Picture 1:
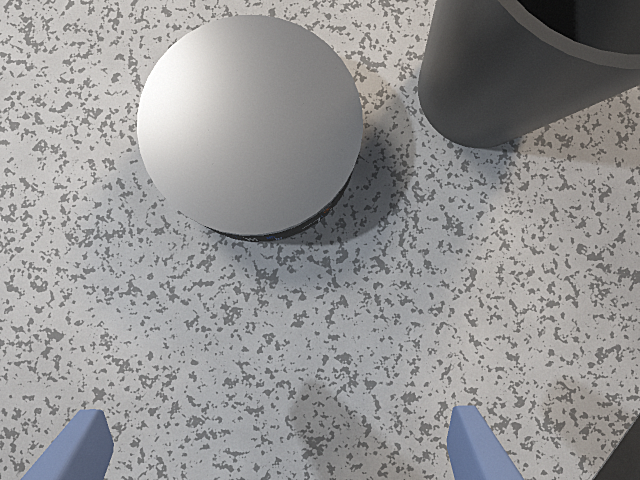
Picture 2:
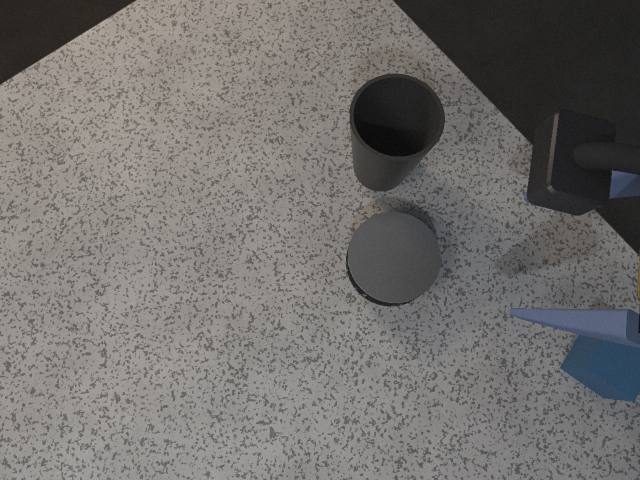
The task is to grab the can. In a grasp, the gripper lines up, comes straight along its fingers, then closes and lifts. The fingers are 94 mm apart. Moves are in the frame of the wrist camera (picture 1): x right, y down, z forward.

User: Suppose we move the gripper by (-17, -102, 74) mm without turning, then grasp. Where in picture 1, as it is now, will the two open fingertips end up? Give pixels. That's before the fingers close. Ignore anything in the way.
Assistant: (144, 122) and (363, 121)

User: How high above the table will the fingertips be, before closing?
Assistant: 10 mm

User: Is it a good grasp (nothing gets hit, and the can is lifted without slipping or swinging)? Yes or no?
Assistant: Yes
